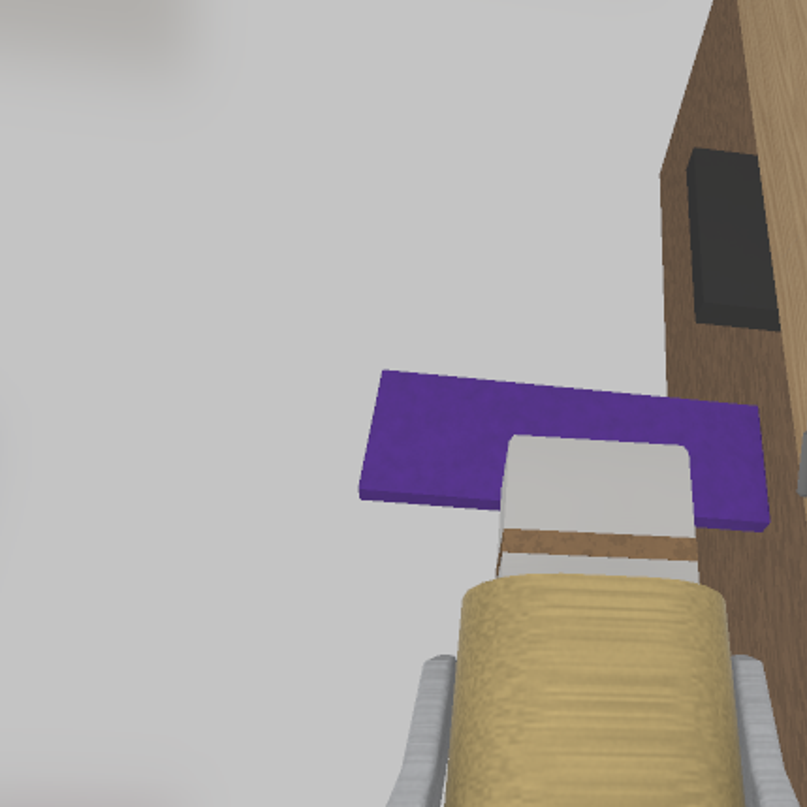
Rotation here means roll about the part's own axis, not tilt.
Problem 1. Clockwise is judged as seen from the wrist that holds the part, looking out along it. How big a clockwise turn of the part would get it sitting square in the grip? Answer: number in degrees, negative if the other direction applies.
-9

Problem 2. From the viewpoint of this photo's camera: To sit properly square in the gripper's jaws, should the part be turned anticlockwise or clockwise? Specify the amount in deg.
anticlockwise, 9°
